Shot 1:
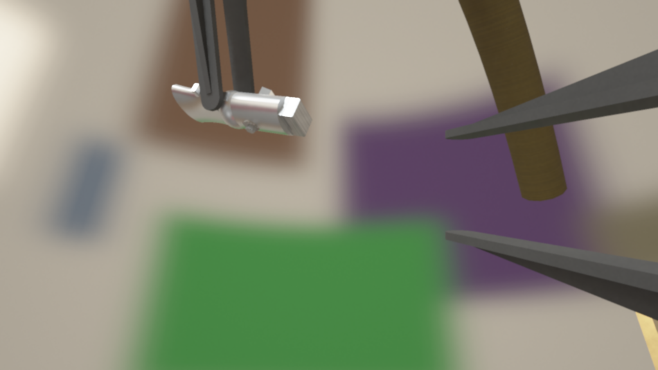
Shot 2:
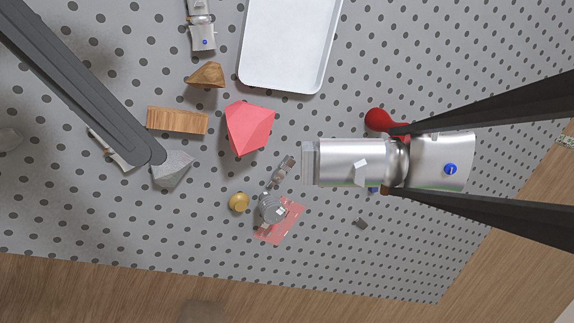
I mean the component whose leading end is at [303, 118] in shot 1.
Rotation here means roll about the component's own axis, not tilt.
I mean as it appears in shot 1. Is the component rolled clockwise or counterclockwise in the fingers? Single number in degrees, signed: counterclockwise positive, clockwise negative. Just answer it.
-27

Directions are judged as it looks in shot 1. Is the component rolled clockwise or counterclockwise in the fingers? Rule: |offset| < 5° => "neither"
clockwise

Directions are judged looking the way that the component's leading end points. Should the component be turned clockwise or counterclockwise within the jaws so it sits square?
clockwise
